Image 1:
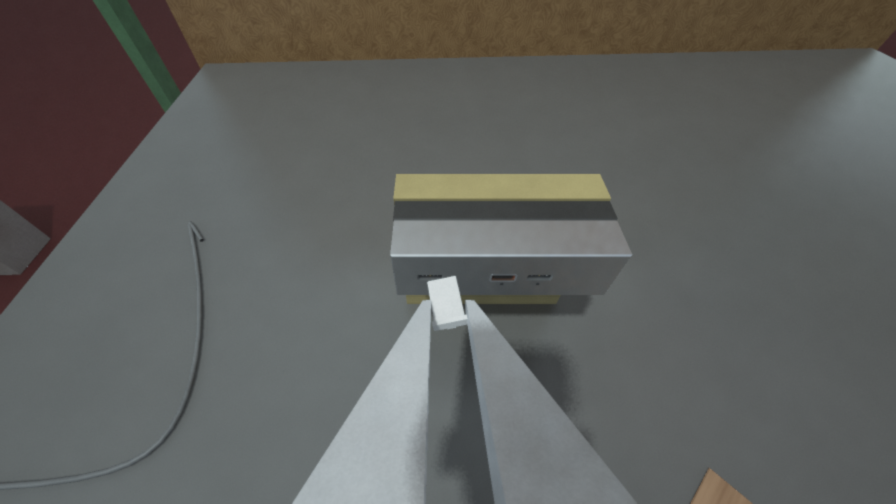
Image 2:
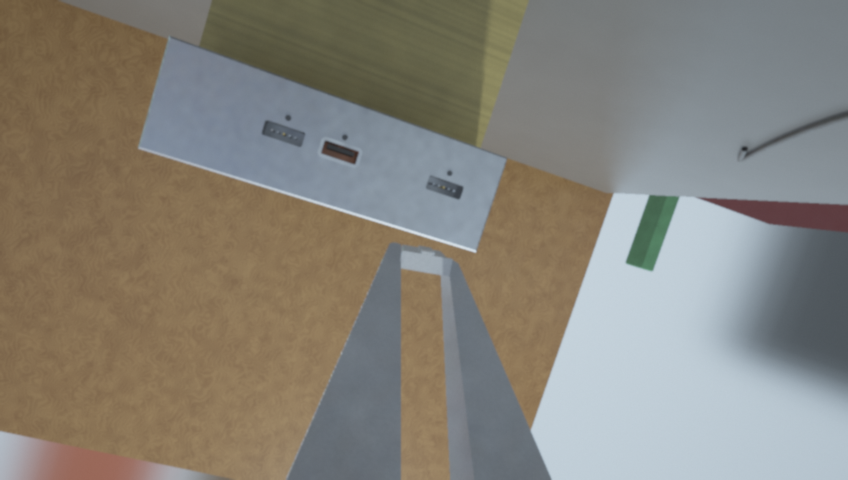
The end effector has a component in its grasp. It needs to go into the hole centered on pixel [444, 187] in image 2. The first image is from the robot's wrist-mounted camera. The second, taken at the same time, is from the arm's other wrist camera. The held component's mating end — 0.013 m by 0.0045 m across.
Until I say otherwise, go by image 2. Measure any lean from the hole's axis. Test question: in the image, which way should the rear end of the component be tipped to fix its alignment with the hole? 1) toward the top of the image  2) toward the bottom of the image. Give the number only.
2
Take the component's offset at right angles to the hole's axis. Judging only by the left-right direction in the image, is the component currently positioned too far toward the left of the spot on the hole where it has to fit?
Yes
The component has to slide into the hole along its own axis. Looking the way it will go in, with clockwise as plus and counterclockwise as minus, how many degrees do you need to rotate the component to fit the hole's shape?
+7.7°
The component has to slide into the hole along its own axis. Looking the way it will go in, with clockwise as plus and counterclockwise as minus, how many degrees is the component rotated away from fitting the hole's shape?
-7.7°
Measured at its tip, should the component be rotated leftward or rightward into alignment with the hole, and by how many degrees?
Leftward, 8.2°
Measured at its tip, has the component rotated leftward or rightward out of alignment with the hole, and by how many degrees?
Rightward, 8.2°
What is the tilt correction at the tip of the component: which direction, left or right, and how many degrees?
Left, 8.2°
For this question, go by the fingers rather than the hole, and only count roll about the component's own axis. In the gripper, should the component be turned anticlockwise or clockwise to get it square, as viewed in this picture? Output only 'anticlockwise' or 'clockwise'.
clockwise
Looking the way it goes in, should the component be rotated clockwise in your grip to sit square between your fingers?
Yes
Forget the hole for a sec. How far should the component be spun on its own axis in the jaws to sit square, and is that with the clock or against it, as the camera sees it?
7.7 degrees with the clock
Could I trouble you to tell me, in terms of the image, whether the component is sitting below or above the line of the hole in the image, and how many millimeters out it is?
Below, 21.1 mm
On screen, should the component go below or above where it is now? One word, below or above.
above
